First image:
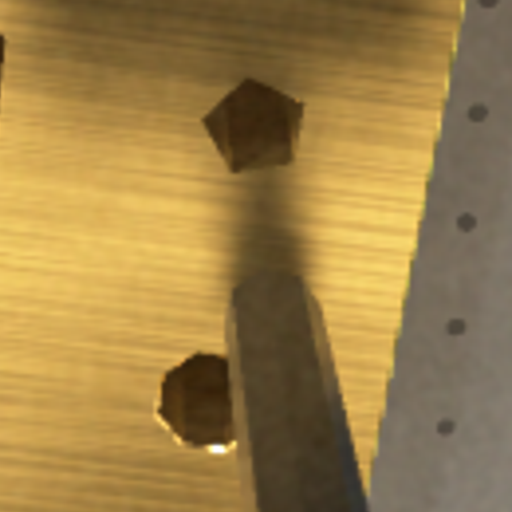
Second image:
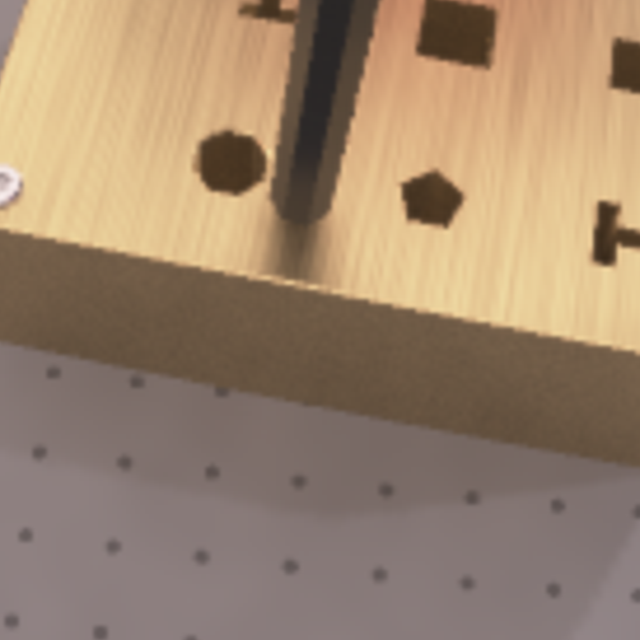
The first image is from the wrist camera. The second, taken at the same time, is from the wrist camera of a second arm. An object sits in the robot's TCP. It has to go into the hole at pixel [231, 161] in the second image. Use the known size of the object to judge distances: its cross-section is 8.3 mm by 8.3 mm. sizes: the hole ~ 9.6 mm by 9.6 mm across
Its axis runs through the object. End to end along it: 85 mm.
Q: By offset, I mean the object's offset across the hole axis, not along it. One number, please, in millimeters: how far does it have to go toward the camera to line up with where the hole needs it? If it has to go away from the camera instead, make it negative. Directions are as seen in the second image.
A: -5.5 mm
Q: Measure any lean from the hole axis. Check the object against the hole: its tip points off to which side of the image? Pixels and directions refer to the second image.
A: Left
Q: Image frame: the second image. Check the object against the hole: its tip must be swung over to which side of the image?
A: Right
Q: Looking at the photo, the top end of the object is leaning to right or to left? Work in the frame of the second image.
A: right
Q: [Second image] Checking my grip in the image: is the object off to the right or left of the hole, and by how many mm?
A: Right, 9.7 mm
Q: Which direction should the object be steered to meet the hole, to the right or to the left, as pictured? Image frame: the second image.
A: It should be steered to the left.
